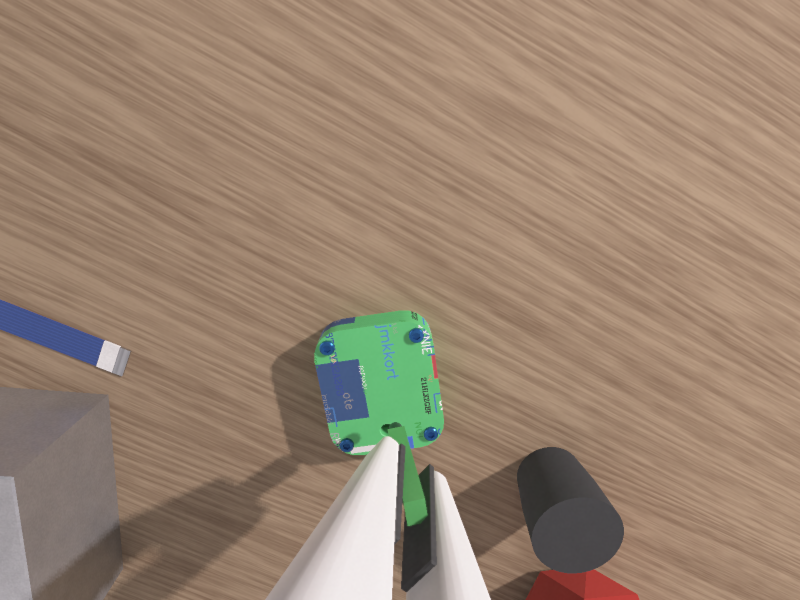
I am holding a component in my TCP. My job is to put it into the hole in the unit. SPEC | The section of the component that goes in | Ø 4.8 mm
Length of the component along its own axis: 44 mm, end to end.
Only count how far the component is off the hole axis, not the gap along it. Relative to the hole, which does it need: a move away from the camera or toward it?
away

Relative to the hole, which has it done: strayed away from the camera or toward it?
toward

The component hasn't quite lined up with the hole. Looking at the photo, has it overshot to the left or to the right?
It has overshot to the right.

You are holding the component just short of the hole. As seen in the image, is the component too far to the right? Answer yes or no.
Yes

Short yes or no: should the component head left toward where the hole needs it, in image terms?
Yes

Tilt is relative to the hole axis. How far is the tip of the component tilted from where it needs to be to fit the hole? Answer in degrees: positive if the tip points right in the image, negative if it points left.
-7.0°
